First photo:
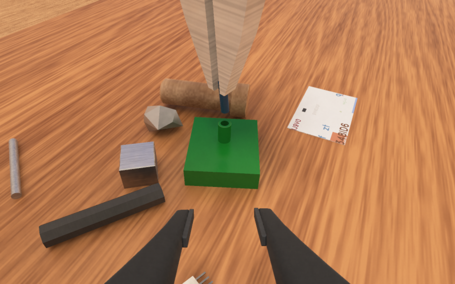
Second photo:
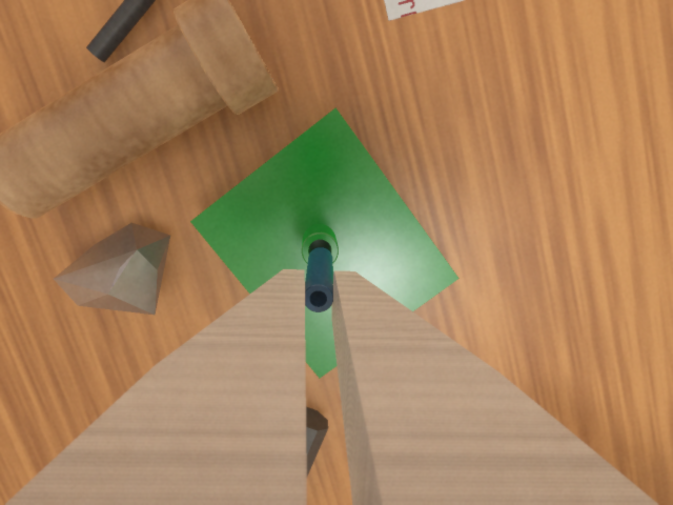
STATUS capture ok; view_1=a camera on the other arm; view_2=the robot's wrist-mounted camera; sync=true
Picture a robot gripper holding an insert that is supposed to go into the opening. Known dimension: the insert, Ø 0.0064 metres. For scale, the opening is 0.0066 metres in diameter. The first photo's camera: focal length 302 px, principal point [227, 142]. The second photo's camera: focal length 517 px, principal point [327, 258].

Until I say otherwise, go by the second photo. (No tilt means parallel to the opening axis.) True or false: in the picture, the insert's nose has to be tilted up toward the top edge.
False
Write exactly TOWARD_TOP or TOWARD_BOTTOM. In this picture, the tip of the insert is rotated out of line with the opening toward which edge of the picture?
TOWARD_TOP
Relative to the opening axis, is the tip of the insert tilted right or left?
right
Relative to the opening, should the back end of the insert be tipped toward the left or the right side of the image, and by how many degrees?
Toward the right side, 2 degrees
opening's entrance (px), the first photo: [224, 123]
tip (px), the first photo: [225, 110]
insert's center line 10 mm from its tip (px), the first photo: [224, 100]
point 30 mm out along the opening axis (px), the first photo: [225, 90]
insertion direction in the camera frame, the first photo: [-0.03, 0.75, 0.66]
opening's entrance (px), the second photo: [320, 251]
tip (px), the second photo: [320, 259]
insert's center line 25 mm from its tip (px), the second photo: [318, 296]
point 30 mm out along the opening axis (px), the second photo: [321, 277]
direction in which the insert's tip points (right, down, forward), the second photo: [0.01, -0.31, 0.95]
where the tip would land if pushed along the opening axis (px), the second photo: [320, 250]
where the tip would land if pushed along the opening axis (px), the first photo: [224, 123]
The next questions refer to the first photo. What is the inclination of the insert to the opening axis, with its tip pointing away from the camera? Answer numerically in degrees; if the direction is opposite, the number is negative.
4
